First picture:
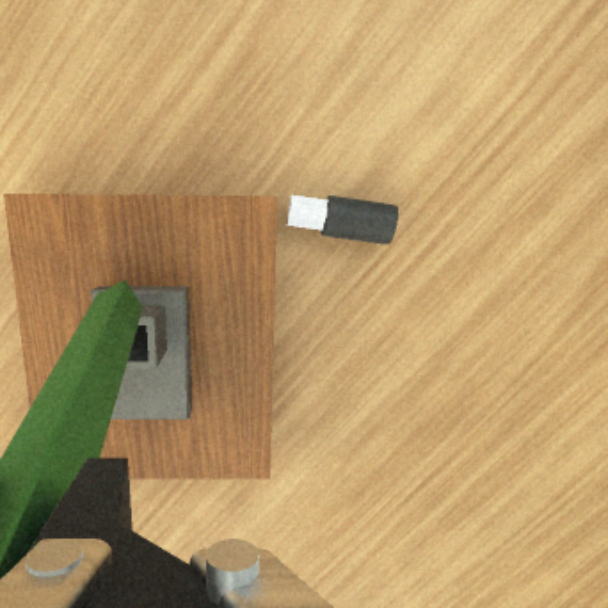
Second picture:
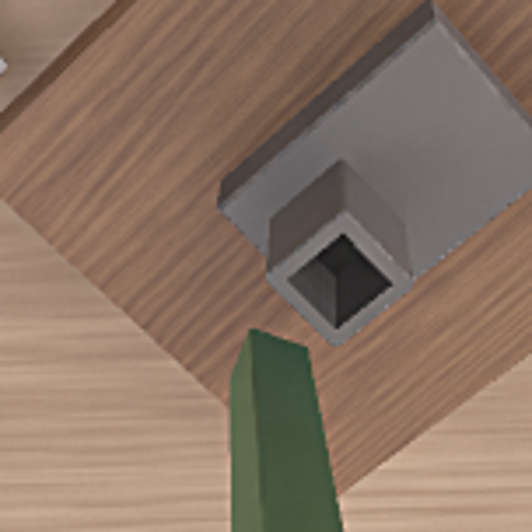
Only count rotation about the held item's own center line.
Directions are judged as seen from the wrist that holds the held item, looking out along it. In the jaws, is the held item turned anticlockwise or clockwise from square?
Anticlockwise
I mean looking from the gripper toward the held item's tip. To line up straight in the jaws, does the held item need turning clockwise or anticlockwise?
Clockwise
